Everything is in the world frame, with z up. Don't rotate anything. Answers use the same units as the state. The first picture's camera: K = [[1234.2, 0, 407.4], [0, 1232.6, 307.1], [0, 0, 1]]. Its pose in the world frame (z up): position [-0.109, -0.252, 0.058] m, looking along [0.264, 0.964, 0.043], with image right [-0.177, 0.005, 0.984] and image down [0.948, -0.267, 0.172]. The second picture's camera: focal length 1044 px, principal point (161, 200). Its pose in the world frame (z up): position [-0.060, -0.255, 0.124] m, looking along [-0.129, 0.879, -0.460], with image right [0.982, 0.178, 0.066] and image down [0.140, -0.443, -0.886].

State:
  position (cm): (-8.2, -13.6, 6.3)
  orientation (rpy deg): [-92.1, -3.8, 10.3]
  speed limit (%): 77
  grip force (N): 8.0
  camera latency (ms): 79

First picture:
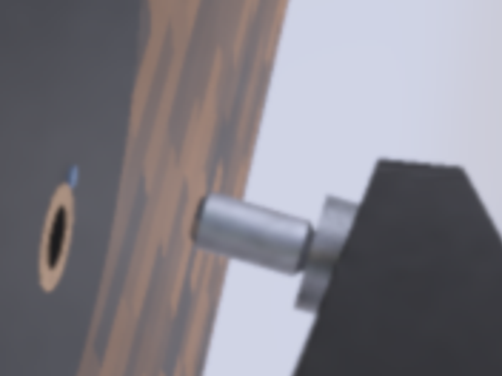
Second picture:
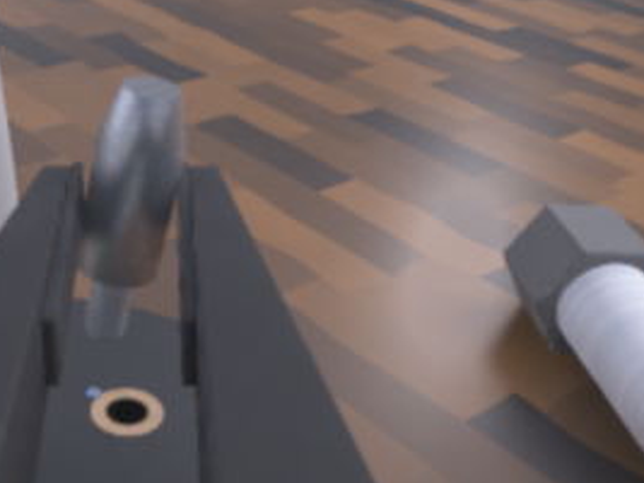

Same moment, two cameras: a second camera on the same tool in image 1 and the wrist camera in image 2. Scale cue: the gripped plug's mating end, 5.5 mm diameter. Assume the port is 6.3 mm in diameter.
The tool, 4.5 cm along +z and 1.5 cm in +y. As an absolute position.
(-8.2, -12.1, 10.8)
